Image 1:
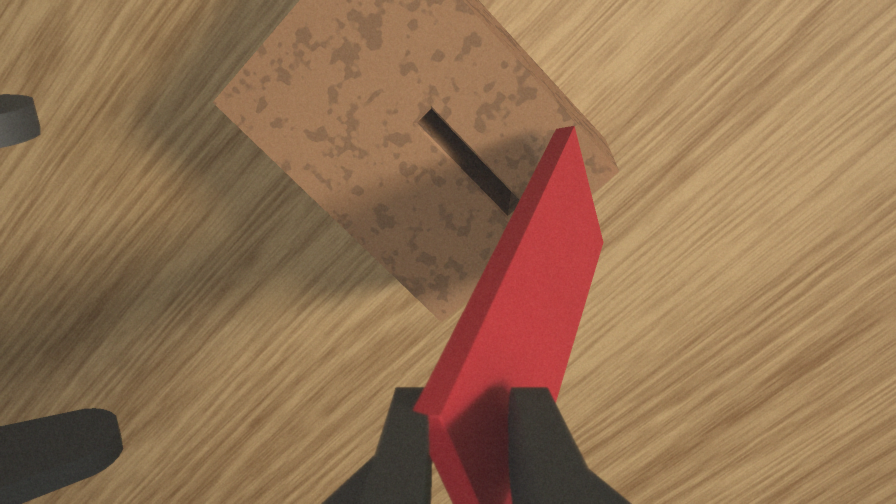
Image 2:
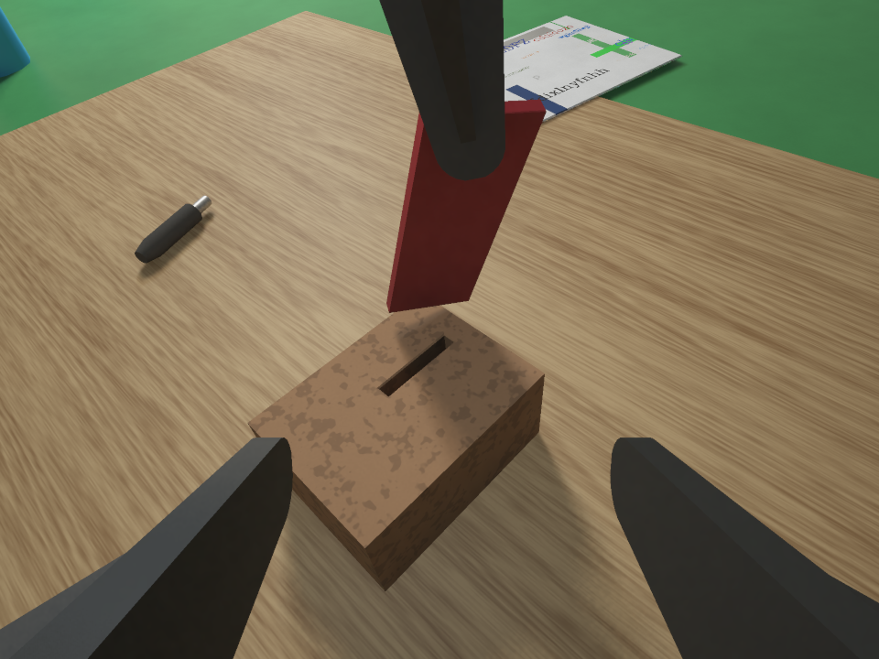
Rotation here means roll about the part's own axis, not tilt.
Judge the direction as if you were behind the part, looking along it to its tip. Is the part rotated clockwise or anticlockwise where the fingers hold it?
Anticlockwise
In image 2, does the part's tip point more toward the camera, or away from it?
Away
